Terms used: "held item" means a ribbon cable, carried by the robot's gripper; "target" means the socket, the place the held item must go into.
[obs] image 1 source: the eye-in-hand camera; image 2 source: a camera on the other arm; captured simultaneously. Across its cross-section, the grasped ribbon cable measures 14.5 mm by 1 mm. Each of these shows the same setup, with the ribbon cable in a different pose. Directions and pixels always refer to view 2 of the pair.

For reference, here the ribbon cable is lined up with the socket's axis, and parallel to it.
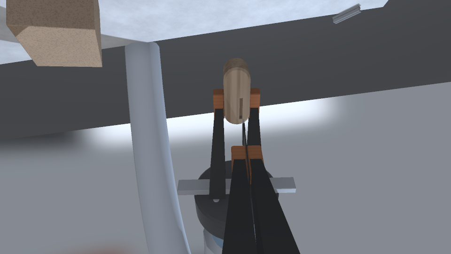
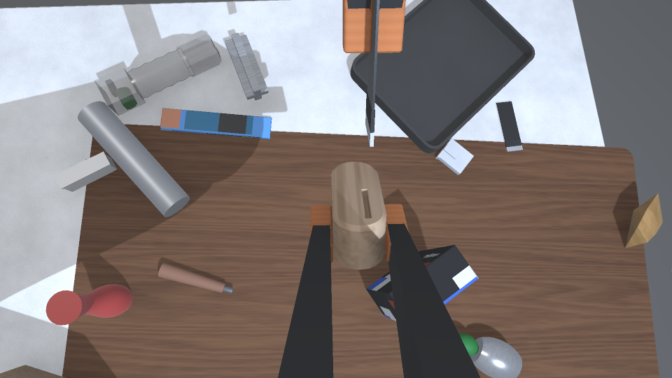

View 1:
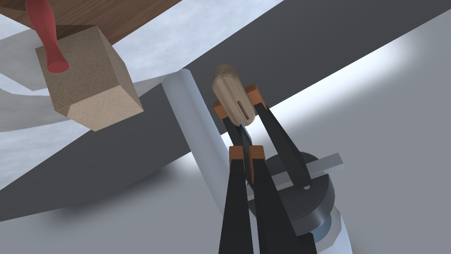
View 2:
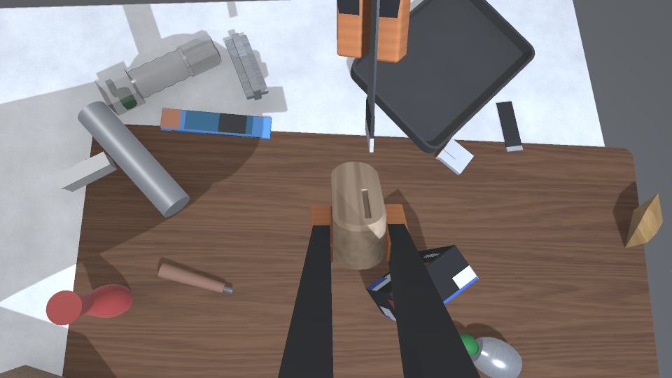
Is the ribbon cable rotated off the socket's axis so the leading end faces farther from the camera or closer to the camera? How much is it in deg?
0 degrees

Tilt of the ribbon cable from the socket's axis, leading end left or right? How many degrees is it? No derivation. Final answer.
0 degrees

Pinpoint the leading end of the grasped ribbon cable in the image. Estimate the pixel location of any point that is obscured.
(369, 140)

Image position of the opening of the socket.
(366, 202)

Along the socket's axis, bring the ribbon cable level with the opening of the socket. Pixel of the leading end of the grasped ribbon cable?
(366, 202)

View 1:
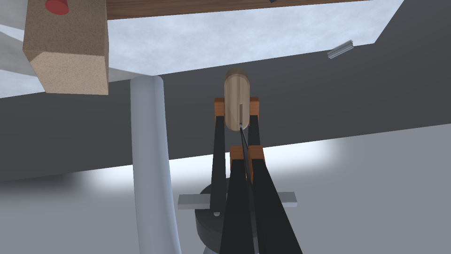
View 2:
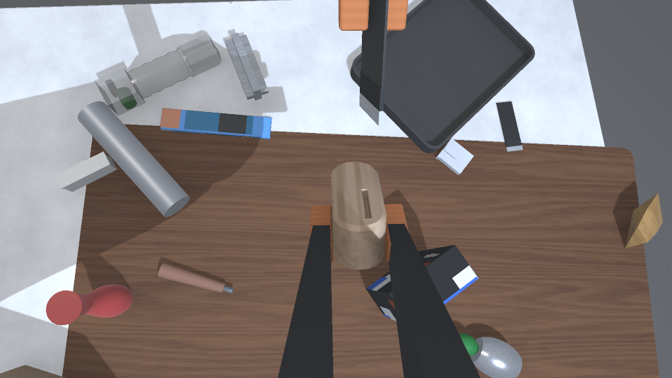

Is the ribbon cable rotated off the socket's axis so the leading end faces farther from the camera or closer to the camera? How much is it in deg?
0 degrees

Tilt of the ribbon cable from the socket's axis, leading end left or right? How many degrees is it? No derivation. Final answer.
0 degrees

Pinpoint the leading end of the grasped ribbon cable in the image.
(370, 115)

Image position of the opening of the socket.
(366, 202)

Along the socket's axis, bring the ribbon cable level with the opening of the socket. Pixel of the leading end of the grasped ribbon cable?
(366, 202)

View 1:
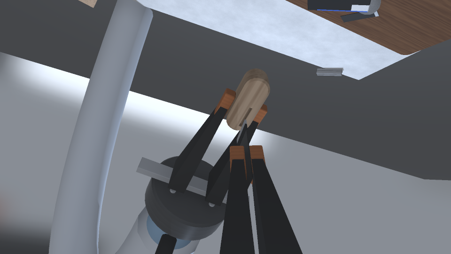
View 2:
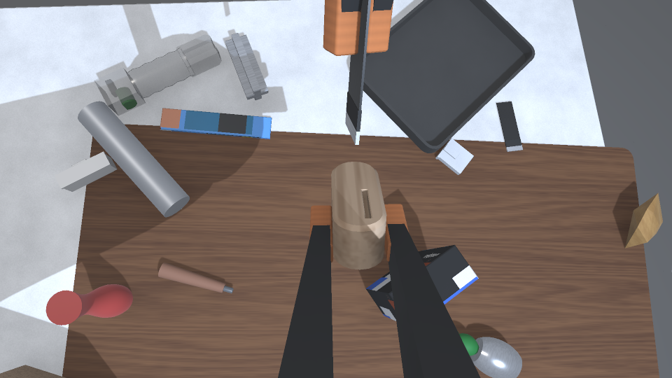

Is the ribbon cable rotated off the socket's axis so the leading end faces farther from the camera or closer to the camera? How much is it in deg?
0 degrees

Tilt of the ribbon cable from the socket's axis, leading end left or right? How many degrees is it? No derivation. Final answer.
3 degrees left

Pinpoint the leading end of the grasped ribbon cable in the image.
(351, 133)

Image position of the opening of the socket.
(366, 202)

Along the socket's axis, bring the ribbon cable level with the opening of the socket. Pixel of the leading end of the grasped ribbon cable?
(350, 197)

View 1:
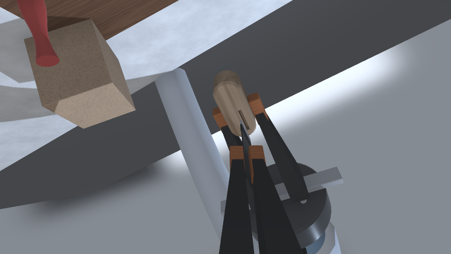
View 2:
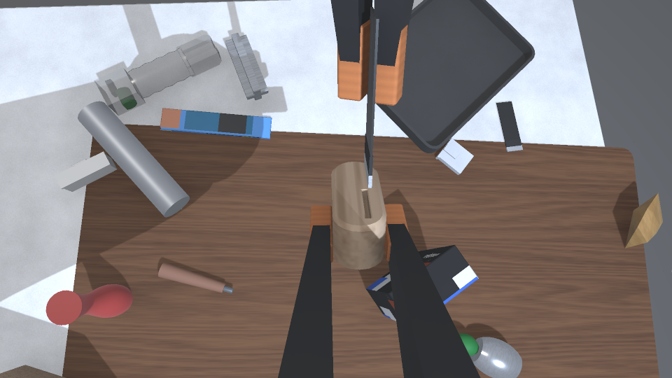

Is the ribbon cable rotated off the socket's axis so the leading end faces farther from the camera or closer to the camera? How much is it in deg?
0 degrees

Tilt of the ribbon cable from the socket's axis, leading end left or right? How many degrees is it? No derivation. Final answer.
0 degrees

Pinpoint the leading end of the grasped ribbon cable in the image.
(367, 174)

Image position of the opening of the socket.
(366, 202)

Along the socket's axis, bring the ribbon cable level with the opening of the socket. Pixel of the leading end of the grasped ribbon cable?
(366, 202)
